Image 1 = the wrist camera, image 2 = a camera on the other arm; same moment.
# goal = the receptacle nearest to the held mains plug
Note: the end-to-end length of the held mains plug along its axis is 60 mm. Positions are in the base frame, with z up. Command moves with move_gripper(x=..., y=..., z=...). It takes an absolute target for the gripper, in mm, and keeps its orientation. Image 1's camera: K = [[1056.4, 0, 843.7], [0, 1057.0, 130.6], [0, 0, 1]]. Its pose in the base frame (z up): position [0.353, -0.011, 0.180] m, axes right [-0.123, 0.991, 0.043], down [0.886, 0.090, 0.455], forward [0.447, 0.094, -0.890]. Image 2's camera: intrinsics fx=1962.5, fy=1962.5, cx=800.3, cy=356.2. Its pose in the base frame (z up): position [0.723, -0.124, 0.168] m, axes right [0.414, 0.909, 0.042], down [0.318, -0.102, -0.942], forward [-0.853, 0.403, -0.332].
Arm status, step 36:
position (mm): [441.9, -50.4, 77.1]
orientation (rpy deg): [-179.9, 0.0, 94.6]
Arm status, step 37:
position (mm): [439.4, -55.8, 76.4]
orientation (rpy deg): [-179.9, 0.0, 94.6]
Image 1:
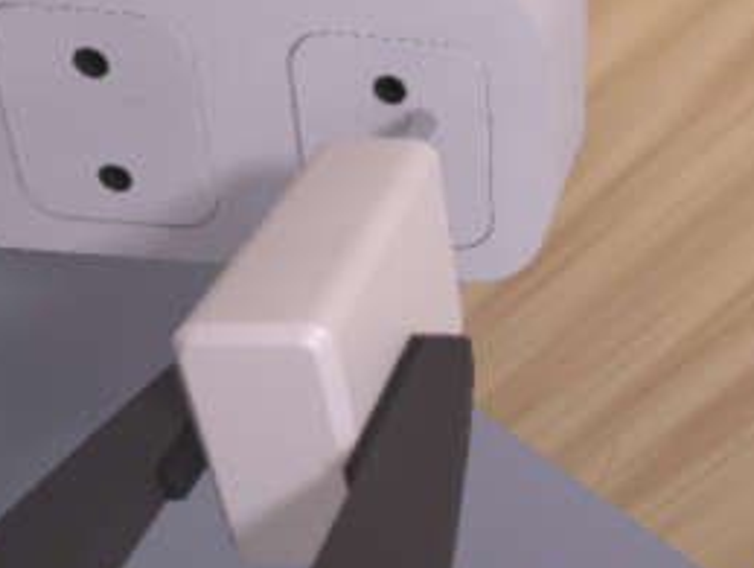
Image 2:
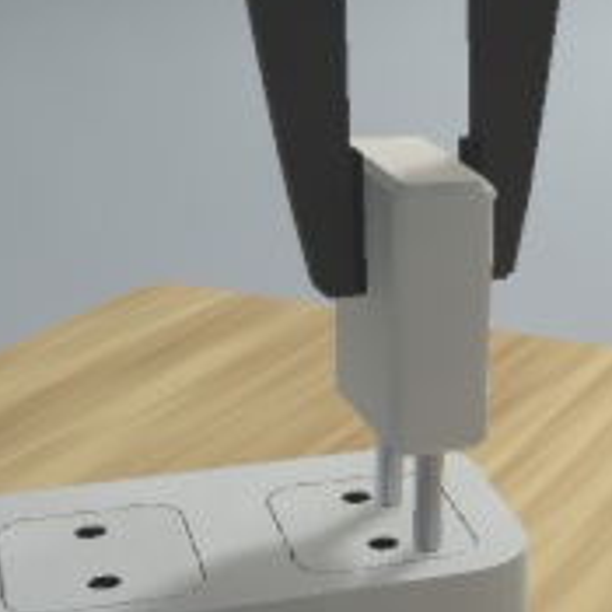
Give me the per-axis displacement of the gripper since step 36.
[-2.5, -5.4, -0.7]
